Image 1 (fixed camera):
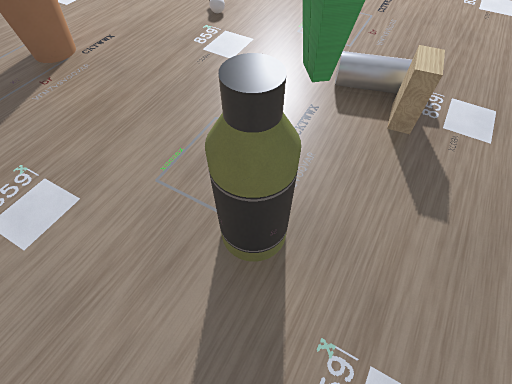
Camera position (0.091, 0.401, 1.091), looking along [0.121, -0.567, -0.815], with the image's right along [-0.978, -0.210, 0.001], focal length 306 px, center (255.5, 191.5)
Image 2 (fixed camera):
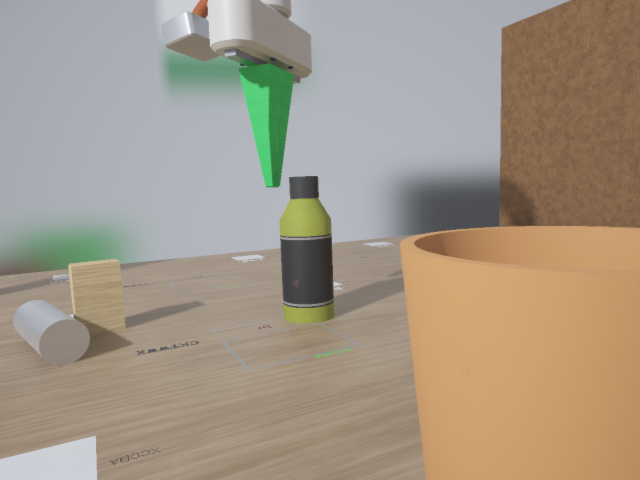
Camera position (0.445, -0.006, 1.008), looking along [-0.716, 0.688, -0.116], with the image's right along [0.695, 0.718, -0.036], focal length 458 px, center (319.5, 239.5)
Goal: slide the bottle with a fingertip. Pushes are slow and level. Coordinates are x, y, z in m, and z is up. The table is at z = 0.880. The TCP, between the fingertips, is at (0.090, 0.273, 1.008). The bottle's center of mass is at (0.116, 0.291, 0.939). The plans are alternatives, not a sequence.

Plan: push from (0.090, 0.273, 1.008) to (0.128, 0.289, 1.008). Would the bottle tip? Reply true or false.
true

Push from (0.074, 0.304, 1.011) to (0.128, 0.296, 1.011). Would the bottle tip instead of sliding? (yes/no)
yes

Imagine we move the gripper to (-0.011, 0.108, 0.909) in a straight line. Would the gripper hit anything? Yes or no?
Yes

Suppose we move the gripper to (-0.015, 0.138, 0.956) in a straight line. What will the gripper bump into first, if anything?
Nothing

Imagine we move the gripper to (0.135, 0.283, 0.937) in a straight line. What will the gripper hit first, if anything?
The bottle

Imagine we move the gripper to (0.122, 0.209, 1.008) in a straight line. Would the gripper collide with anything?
No

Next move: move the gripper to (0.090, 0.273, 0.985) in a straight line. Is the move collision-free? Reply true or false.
true
